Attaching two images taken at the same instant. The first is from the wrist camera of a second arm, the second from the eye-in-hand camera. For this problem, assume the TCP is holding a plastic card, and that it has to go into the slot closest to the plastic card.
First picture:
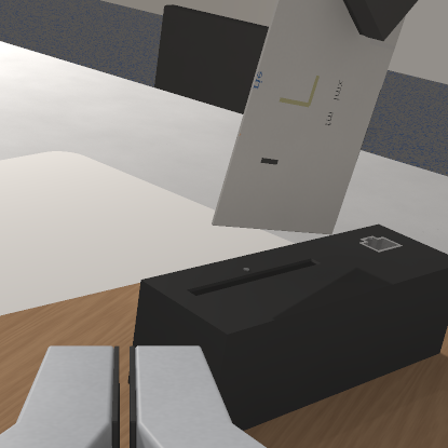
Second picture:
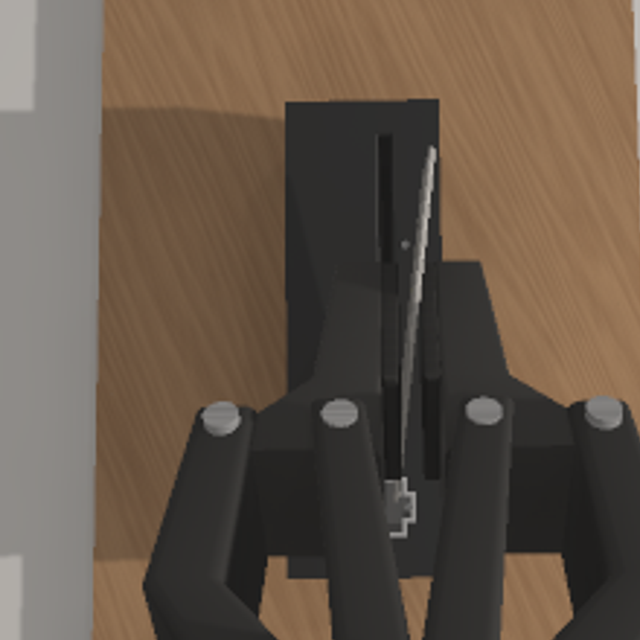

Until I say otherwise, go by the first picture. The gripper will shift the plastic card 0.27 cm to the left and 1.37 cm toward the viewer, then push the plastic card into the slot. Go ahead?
No. Tilt the plastic card's top 7 degrees to the left and 8 degrees toward the viewer, pivoting on its tip. Turn it 7 degrees anticlockwise, as seen from its top. Then make that move, and guide it straight in.
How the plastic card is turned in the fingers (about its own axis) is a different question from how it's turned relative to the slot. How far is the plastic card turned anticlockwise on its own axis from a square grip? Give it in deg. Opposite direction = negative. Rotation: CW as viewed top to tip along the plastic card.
-7
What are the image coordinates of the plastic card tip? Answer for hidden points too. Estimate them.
x=274, y=230
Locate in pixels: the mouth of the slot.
x=257, y=276
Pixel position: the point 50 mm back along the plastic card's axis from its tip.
x=321, y=81
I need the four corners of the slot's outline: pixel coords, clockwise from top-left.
x=189, y=290, x=311, y=259, x=318, y=262, x=196, y=294
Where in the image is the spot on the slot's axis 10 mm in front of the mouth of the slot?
x=262, y=247
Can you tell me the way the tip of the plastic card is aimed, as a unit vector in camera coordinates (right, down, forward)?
[-0.25, 0.92, 0.31]
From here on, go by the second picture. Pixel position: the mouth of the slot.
x=384, y=245
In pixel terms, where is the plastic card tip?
x=412, y=288
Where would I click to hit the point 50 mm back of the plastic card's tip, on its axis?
x=413, y=306
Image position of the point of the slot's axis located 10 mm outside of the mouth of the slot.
x=383, y=238
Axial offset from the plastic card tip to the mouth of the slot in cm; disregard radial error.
1.15 cm
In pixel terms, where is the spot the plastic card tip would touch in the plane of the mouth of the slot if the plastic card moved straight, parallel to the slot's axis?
x=412, y=293
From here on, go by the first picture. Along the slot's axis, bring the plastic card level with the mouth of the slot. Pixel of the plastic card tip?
x=268, y=261
